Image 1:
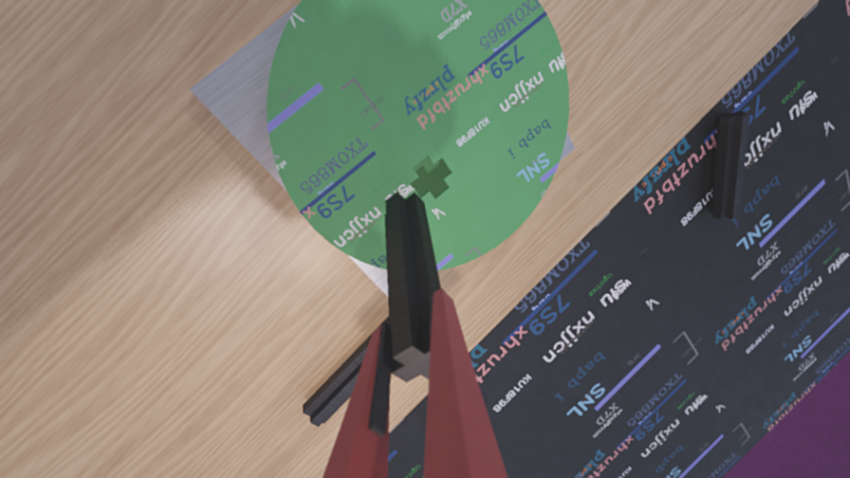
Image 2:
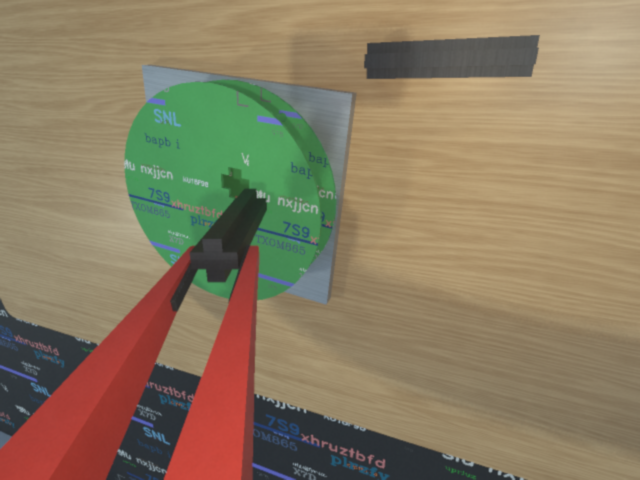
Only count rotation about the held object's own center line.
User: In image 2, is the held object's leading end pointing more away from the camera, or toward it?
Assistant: Away
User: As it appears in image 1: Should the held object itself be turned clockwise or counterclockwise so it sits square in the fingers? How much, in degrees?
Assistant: 0 degrees
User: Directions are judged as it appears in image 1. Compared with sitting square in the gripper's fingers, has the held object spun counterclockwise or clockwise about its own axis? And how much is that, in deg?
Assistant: 0 degrees
